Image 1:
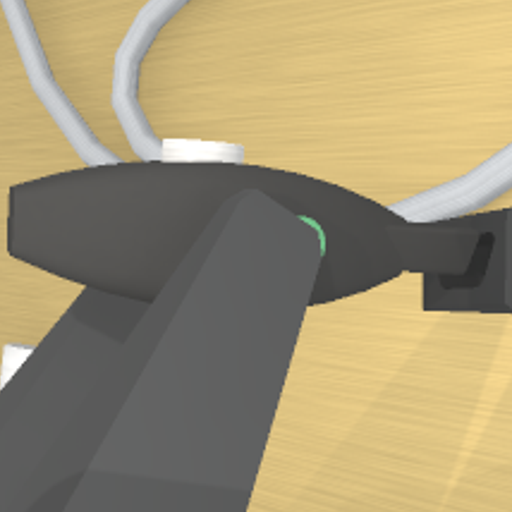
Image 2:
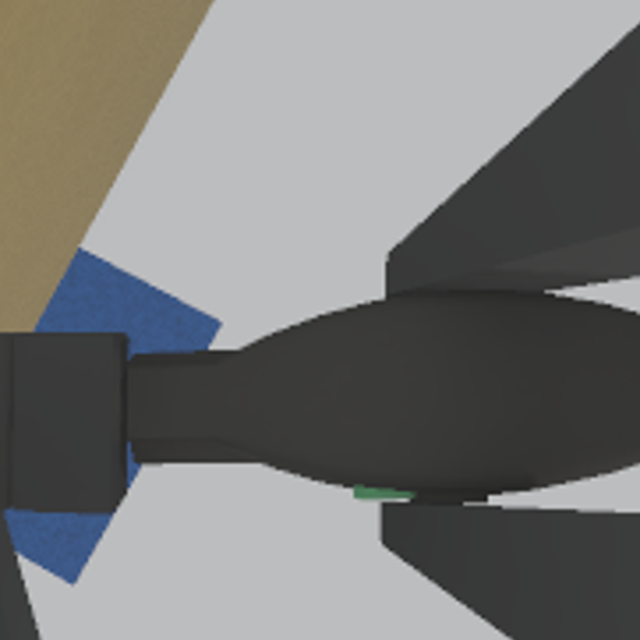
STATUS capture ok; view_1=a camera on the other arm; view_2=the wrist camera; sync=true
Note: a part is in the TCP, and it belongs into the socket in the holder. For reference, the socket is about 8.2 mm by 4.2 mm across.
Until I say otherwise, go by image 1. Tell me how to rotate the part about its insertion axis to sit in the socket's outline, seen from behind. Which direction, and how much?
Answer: Counterclockwise, 10 degrees
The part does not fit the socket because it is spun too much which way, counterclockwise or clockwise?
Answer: clockwise
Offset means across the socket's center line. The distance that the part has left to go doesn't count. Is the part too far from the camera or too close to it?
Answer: Too far from the camera, by 1.0 mm.
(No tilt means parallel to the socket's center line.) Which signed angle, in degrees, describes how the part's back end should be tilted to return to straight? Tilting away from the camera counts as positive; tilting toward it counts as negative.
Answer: -3°
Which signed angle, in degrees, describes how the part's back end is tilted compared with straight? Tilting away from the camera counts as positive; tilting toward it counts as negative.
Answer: +3°
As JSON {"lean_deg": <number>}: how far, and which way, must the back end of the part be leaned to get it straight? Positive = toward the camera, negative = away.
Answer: {"lean_deg": 3}
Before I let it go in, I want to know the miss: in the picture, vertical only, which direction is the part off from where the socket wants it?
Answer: Up
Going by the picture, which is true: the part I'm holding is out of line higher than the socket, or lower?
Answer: higher
